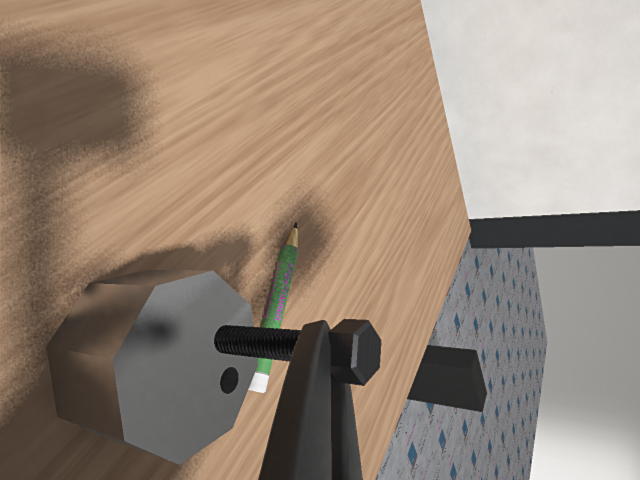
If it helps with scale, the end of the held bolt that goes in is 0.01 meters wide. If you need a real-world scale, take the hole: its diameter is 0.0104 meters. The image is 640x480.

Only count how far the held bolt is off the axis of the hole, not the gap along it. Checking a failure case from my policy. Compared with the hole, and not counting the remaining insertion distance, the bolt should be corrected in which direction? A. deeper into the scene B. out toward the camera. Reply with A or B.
A

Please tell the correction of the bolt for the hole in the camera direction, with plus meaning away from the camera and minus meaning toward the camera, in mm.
+23.6 mm

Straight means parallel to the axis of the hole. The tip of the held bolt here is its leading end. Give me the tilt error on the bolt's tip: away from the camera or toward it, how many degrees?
Away from the camera, 2°

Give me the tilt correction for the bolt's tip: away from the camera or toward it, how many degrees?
Toward the camera, 2°

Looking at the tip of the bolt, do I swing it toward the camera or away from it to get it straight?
Toward

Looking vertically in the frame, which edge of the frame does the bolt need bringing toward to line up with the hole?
The bottom edge
